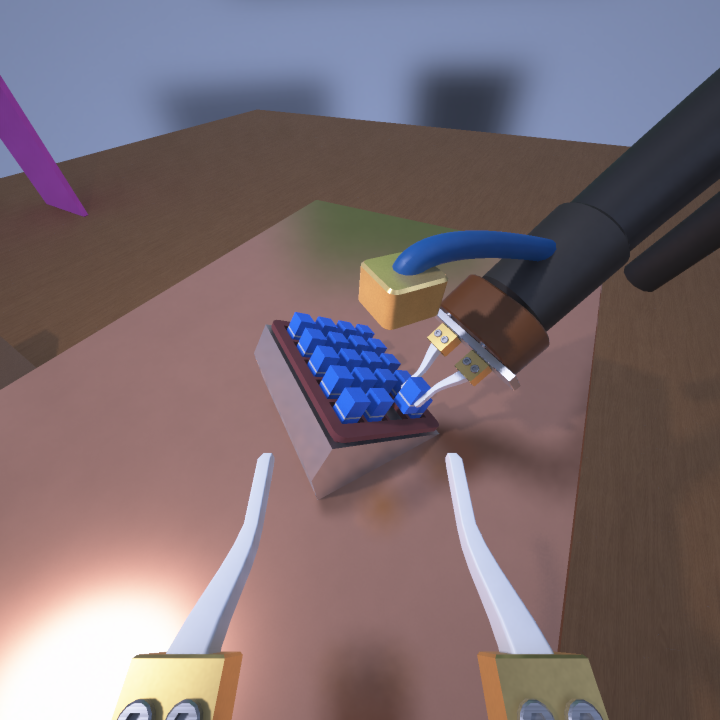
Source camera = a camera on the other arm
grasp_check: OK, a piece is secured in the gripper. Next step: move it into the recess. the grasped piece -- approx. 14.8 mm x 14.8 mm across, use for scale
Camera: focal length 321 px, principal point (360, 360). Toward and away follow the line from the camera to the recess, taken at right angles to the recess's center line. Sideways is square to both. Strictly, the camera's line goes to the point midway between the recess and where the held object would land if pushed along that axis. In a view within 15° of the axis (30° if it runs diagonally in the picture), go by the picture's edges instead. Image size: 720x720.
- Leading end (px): (404, 406)
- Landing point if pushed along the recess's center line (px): (397, 416)
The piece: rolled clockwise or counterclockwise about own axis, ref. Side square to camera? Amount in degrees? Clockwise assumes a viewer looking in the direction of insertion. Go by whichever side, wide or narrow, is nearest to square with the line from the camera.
30° clockwise
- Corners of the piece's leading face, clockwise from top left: (393, 400), (405, 399), (415, 413), (403, 414)
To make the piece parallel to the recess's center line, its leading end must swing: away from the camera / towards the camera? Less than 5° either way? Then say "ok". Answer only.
ok
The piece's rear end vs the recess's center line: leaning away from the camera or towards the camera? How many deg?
2° towards
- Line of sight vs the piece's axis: 59°
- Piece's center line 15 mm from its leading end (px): (414, 393)
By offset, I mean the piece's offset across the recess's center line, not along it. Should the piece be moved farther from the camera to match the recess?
Yes
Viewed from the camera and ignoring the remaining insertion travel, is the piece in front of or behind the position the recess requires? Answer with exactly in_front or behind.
in_front
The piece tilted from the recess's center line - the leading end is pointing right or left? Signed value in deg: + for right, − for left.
0
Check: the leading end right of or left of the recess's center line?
Right
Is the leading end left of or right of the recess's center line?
Right
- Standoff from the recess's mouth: 11.1 mm
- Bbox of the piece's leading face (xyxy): [393, 399, 415, 414]
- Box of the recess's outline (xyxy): [376, 400, 408, 420]
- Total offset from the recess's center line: 7.2 mm
